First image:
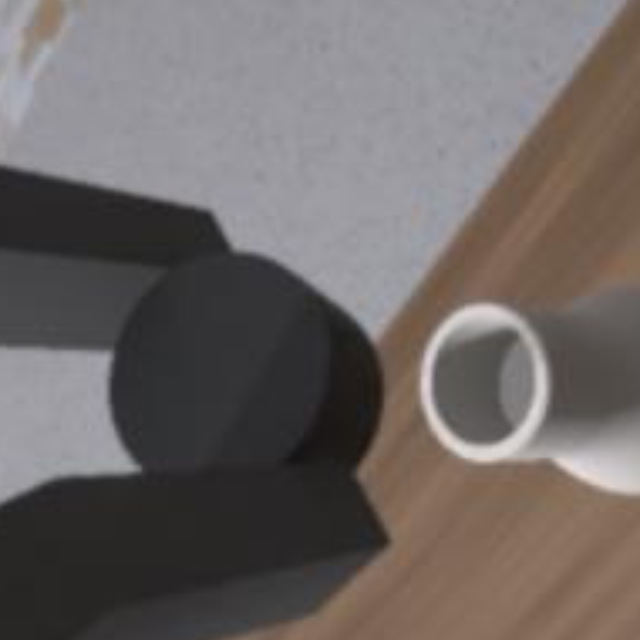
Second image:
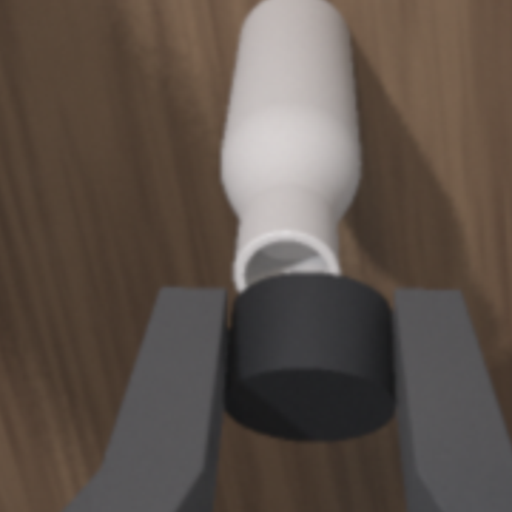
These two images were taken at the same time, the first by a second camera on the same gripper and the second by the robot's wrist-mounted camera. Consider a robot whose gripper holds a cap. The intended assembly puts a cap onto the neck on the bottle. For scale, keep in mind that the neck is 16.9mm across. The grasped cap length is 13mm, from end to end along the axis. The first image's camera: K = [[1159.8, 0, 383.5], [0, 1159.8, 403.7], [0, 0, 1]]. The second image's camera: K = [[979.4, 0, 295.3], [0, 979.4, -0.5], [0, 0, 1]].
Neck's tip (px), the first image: (481, 381)
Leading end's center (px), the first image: (281, 402)
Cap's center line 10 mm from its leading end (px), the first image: (231, 378)
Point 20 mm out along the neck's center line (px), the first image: (354, 375)
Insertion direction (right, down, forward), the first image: [0.65, 0.01, 0.76]
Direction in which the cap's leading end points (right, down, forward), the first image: [0.37, 0.22, 0.90]
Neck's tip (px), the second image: (286, 276)
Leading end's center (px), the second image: (311, 312)
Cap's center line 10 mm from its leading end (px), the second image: (309, 383)
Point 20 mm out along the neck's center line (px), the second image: (283, 366)
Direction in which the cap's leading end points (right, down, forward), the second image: [0.04, -0.70, 0.72]
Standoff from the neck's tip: 20 mm
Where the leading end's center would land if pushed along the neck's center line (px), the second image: (311, 227)
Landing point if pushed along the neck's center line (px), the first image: (409, 405)

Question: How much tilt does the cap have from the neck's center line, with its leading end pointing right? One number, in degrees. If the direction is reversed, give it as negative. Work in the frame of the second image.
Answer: 1

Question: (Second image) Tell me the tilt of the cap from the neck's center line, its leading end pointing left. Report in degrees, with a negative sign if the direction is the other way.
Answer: -1

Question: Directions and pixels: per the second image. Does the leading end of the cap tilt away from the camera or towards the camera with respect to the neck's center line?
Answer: Towards

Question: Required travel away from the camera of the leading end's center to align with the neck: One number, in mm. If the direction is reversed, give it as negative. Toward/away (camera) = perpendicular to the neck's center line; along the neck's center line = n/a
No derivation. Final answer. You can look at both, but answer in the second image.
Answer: 9

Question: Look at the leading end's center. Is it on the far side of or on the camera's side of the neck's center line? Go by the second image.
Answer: Camera's side

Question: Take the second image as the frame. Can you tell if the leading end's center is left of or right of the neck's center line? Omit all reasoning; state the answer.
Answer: Right

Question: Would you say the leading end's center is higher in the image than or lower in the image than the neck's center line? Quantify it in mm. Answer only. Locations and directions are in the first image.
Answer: Lower, 3 mm

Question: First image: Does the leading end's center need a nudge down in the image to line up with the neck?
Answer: No
